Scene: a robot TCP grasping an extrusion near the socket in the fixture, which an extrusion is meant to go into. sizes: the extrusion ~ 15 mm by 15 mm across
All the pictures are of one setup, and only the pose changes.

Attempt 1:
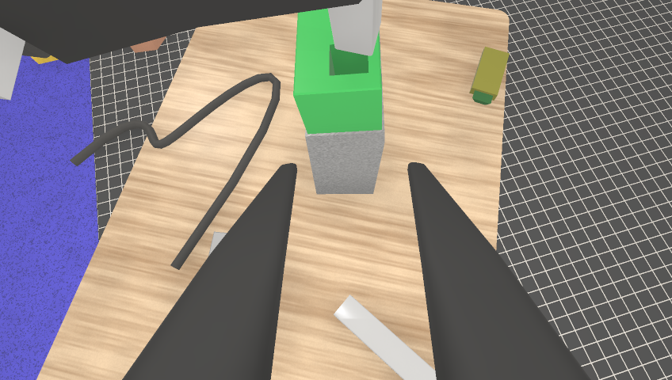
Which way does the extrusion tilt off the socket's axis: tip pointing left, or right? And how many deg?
0°
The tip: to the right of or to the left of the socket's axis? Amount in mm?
4.6 mm right
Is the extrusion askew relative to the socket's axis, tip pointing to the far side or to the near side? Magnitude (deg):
15° to the far side
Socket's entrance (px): [348, 58]
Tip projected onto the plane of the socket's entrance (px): [359, 57]

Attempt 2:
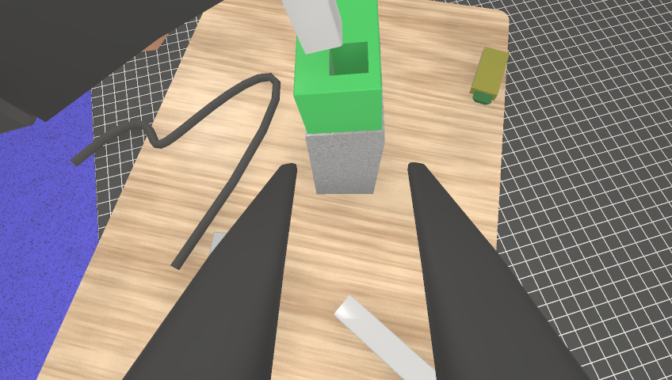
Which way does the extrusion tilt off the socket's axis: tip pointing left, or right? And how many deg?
8° right
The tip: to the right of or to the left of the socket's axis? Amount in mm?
8.6 mm left
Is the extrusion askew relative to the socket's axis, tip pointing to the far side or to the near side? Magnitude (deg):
6° to the near side
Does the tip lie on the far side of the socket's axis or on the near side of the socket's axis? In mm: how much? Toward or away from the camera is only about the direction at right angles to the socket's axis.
1.4 mm to the far side
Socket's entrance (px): [348, 58]
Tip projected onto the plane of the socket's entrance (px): [327, 59]

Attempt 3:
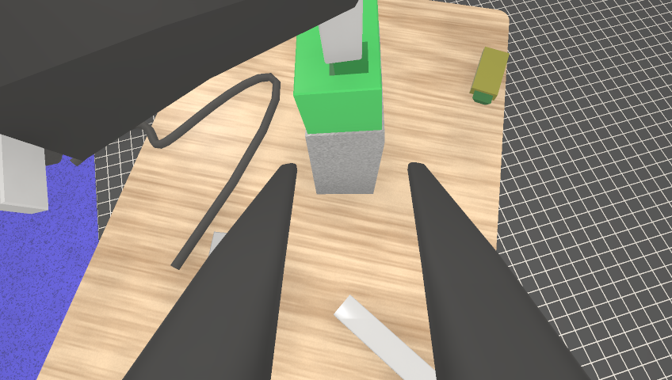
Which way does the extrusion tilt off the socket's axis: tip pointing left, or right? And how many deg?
2° left
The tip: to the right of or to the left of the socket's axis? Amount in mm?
2.2 mm left
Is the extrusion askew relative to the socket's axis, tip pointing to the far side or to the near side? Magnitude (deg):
12° to the far side
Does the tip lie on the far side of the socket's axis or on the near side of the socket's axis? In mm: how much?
1.7 mm to the far side
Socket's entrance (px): [348, 58]
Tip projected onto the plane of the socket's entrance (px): [343, 55]

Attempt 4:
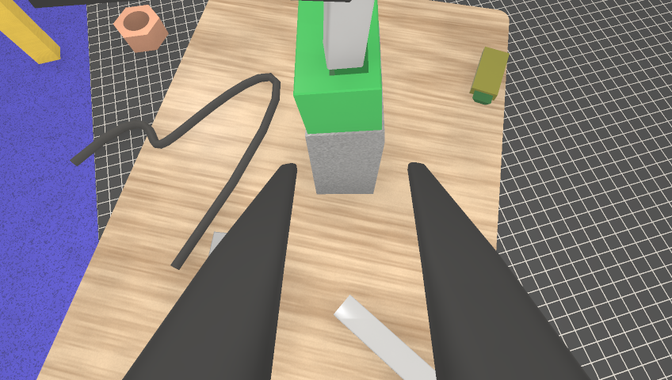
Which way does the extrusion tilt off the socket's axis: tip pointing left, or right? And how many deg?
9° left
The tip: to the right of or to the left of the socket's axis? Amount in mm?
2.1 mm left
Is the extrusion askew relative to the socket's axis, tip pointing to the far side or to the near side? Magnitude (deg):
1° to the far side
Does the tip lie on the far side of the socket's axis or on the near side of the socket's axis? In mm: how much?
1.5 mm to the far side
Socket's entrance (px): [348, 58]
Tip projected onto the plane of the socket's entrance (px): [343, 56]

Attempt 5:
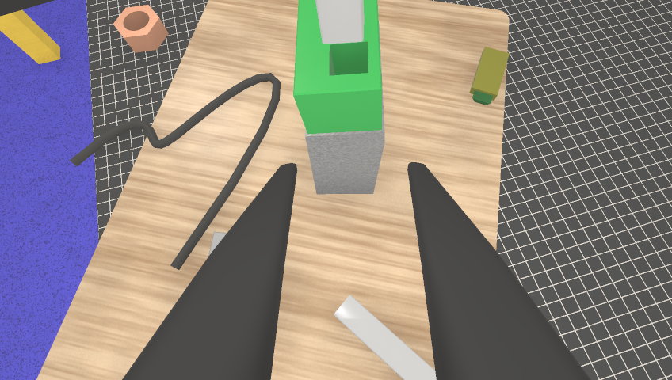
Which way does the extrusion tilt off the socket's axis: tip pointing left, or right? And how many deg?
1° left
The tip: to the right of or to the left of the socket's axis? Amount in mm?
0.6 mm left
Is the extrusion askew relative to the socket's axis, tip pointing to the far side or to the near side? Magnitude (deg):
10° to the near side
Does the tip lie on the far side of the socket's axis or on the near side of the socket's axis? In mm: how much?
1.9 mm to the near side
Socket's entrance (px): [348, 58]
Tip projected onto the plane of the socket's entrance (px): [347, 62]

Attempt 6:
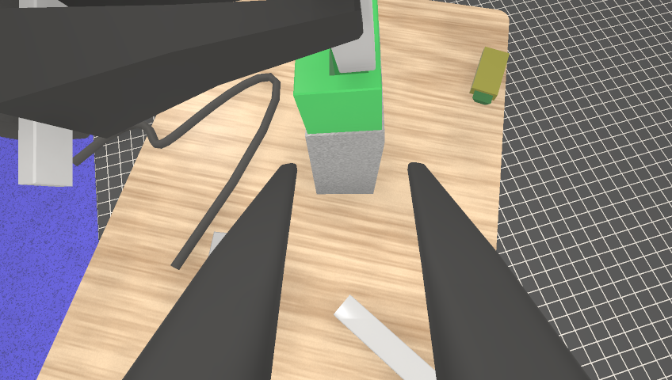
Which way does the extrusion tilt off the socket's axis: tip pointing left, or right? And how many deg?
3° right
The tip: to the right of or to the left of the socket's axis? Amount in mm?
3.5 mm right
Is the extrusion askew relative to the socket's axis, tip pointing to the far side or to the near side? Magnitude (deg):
18° to the far side
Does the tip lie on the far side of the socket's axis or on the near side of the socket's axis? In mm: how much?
0.5 mm to the near side
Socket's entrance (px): [348, 58]
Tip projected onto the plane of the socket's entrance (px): [357, 58]

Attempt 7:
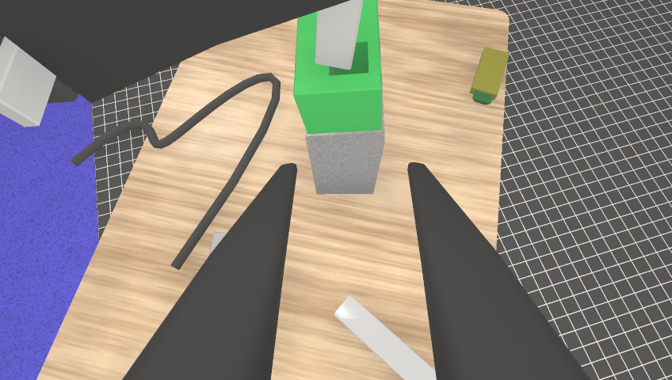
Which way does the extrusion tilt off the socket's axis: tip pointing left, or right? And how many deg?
11° left
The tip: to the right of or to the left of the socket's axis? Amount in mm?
5.0 mm left
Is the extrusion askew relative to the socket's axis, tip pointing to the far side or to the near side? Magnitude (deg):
0°
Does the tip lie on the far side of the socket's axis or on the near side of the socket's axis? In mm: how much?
2.2 mm to the far side
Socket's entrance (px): [348, 58]
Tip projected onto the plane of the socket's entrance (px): [336, 56]

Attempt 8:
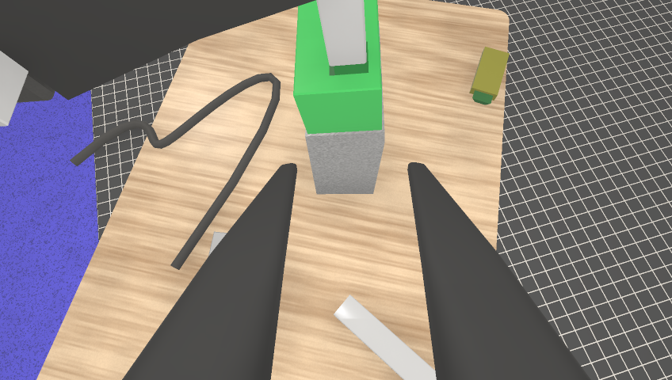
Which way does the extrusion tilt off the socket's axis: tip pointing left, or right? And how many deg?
0°
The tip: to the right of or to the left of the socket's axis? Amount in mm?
0.0 mm
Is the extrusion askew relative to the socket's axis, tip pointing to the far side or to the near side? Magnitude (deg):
0°
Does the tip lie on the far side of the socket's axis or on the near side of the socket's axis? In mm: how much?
0.0 mm
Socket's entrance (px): [348, 58]
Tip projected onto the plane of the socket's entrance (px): [348, 58]
